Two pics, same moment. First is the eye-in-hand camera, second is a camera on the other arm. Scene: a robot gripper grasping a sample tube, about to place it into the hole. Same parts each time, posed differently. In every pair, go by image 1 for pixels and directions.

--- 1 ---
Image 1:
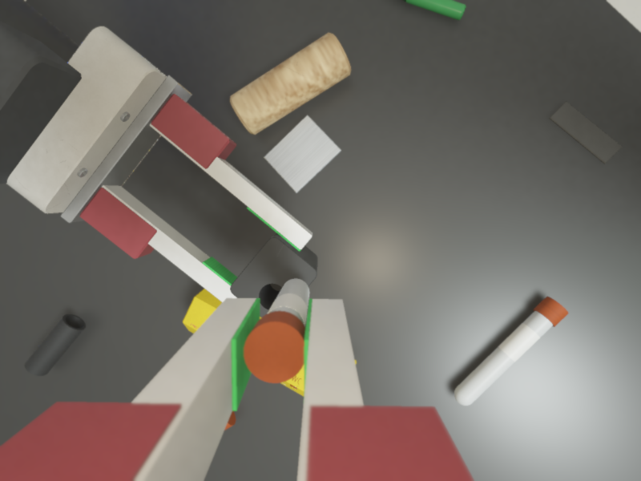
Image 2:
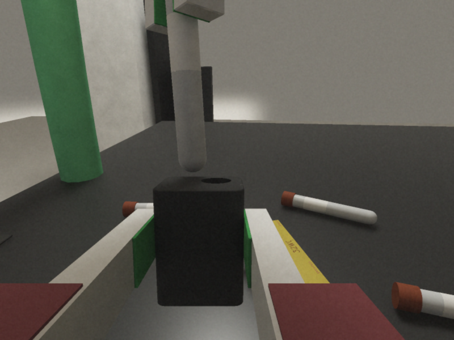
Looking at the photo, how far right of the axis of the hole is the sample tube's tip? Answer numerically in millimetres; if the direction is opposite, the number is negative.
+12.3

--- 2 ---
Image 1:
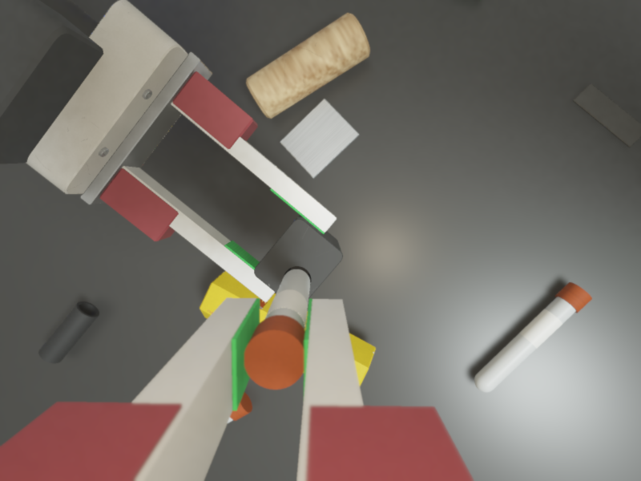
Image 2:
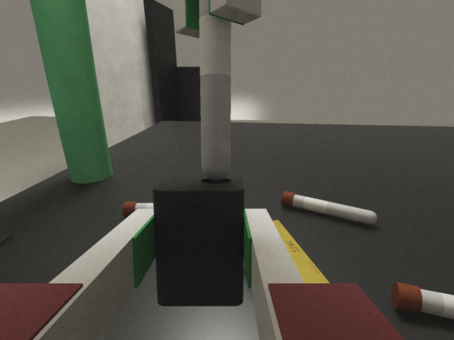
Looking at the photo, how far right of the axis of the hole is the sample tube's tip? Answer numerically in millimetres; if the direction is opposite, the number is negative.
0.0

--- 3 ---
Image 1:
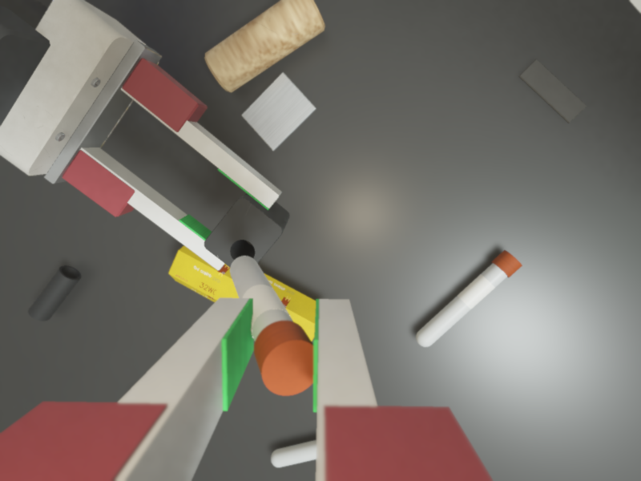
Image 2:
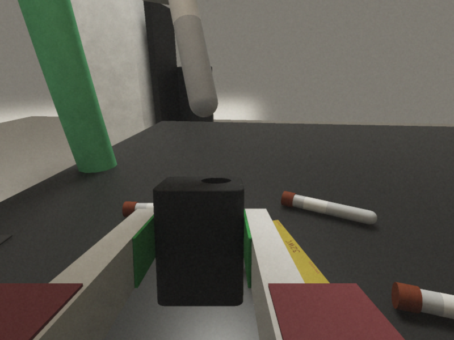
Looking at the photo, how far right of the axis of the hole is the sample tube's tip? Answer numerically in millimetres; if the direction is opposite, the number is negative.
+5.9

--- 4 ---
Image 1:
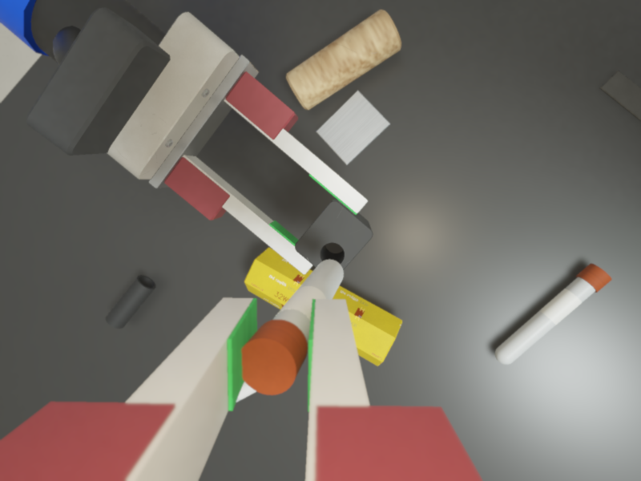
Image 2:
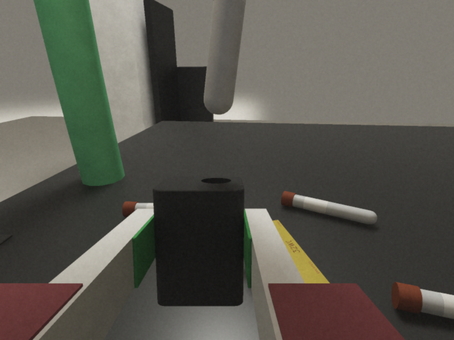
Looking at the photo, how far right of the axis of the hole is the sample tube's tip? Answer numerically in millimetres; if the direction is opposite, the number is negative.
+1.5

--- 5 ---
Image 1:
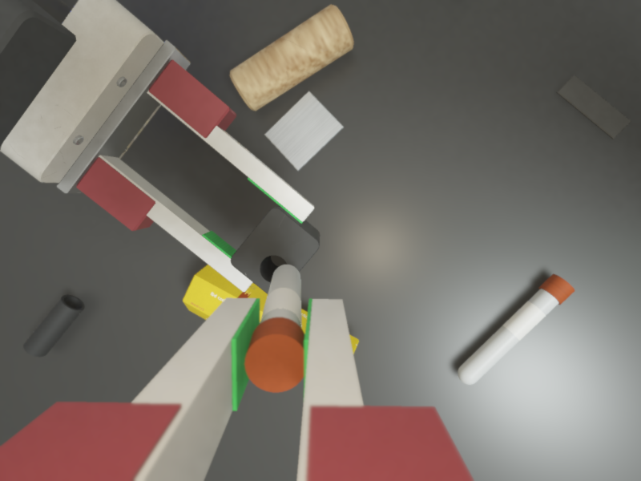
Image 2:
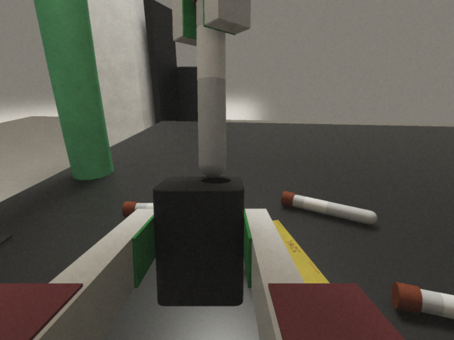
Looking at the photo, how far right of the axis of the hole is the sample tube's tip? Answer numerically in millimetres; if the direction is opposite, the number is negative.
+6.5
